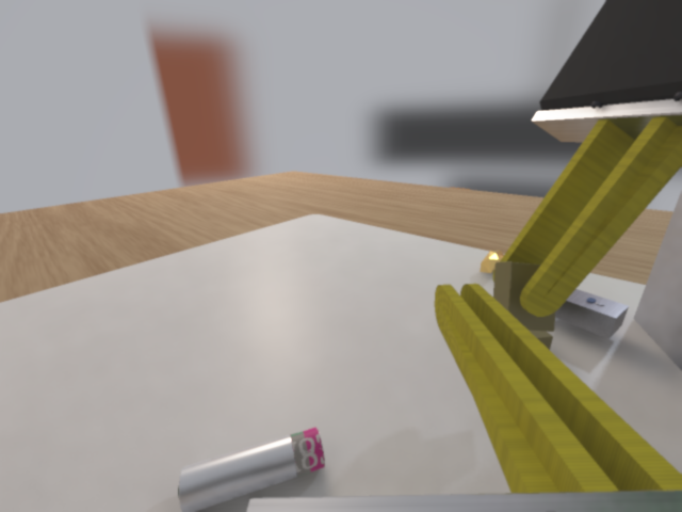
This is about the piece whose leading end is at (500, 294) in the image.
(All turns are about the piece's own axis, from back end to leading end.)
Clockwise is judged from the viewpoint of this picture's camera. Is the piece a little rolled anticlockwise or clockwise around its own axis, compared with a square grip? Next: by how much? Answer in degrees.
Anticlockwise, 23°
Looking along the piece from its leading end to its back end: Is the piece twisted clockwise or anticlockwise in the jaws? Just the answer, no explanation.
Anticlockwise
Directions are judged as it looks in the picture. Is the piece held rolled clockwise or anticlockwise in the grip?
Anticlockwise
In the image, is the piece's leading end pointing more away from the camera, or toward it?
Toward
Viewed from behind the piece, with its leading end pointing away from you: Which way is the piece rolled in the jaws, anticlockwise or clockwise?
Clockwise
